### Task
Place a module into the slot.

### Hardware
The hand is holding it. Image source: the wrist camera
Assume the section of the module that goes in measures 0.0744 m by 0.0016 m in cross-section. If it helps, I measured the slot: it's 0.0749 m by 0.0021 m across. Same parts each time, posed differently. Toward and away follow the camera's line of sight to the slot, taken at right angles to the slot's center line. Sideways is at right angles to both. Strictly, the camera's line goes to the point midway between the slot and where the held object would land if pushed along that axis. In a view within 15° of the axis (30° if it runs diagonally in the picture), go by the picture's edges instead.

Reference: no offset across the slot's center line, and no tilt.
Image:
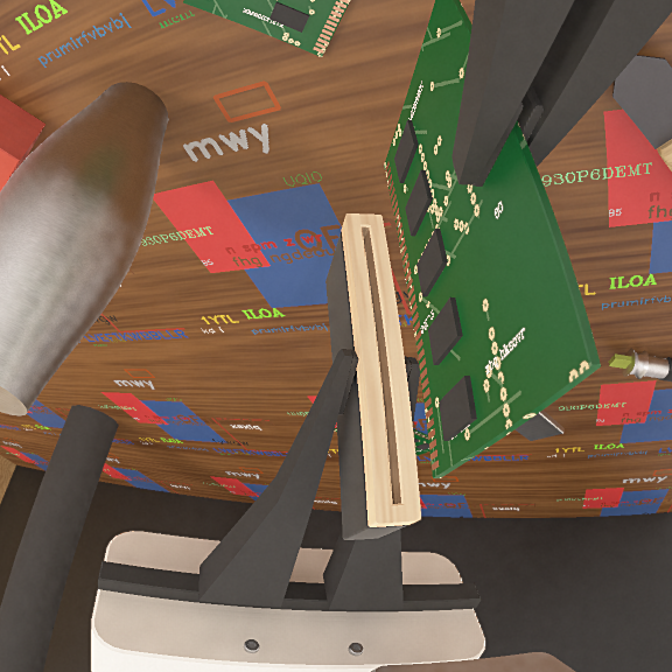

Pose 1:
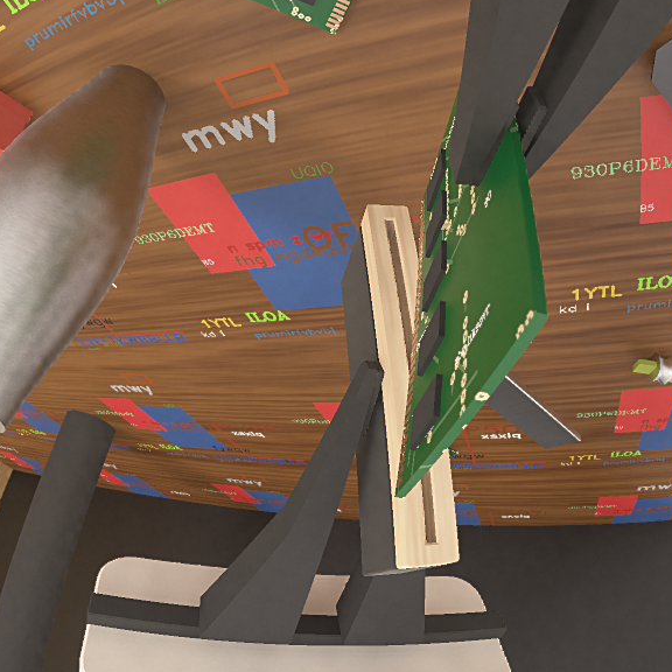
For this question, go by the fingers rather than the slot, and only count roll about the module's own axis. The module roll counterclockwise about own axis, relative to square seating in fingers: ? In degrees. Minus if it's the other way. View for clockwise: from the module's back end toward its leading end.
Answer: -15
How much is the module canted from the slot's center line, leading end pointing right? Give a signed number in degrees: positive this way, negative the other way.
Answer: 5
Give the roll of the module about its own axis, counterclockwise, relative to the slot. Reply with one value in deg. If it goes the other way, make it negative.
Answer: -15
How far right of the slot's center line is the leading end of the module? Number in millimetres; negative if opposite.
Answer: -3.8
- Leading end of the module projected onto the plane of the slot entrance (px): [407, 340]

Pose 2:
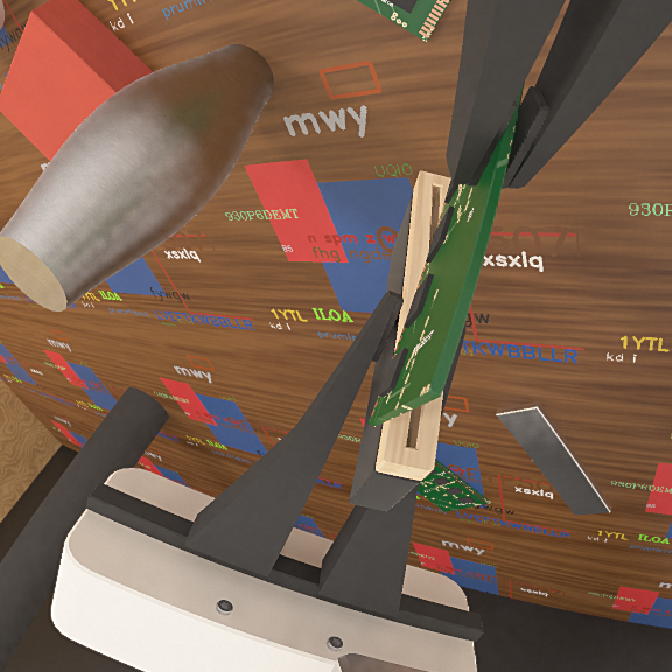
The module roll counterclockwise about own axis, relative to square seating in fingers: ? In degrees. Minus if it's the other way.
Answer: -23
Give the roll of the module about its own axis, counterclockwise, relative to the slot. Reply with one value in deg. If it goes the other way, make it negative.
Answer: -9
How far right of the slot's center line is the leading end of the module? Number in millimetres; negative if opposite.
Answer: -3.4
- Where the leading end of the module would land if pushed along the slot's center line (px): [415, 292]
